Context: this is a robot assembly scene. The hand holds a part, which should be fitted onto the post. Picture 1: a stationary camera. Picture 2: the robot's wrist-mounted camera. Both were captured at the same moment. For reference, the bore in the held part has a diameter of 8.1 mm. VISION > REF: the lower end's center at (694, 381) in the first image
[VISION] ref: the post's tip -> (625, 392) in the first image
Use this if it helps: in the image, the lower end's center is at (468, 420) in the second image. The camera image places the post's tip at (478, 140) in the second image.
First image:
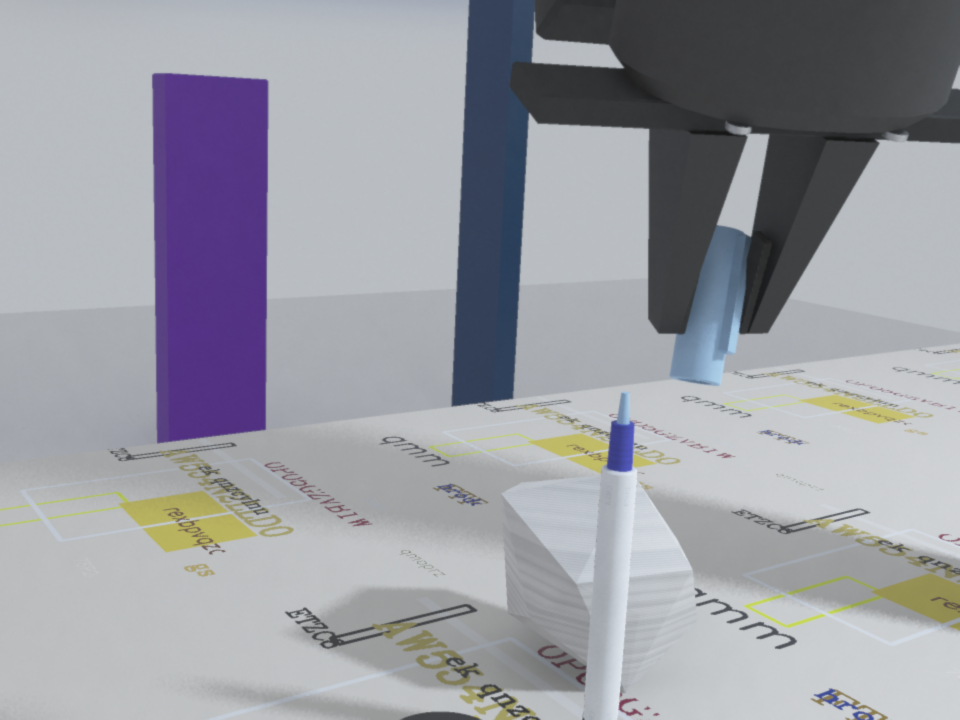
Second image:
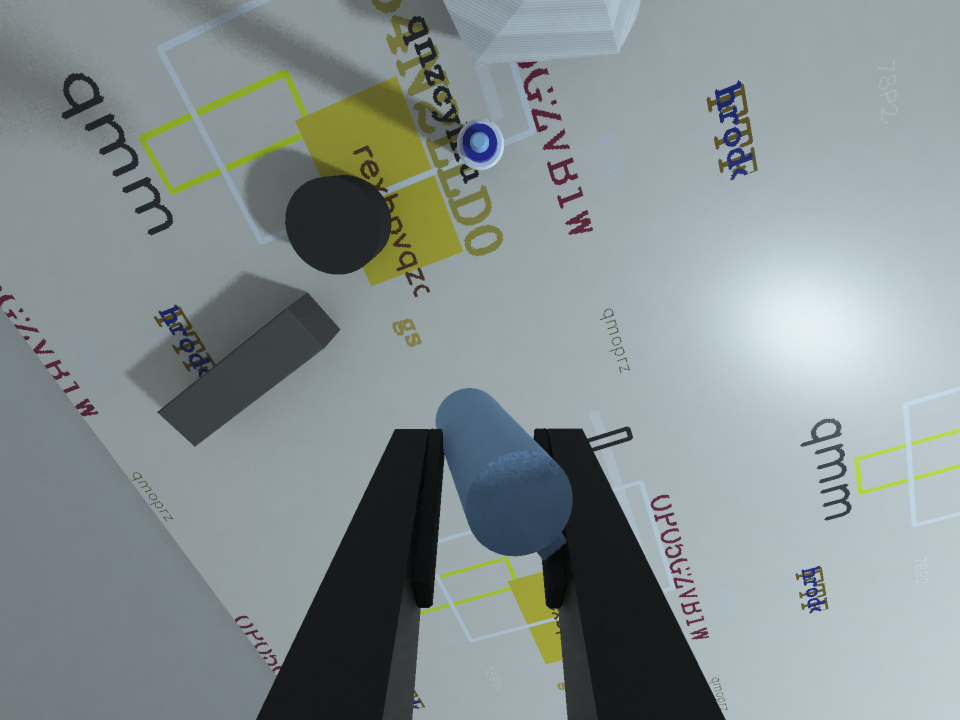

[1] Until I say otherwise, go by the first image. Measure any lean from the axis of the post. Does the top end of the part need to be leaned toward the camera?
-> Yes

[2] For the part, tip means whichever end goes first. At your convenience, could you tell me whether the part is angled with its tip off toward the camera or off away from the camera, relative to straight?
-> Toward
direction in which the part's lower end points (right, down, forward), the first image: [-0.17, 0.98, -0.07]
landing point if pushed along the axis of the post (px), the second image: (470, 386)
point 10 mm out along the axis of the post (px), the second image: (477, 138)

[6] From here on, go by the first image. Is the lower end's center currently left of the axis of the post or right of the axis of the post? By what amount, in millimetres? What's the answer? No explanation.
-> 17.2 mm right

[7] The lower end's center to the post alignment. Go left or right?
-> left

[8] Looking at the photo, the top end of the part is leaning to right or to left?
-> right

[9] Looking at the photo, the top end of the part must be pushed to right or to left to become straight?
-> left
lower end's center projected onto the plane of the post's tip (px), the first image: (689, 440)
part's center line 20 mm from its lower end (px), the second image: (490, 456)

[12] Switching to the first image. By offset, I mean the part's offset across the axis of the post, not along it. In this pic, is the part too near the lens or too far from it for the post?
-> Too near
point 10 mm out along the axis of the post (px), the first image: (628, 357)
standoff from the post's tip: 14.5 mm
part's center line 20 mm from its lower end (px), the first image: (708, 298)

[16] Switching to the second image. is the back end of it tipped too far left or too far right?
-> right
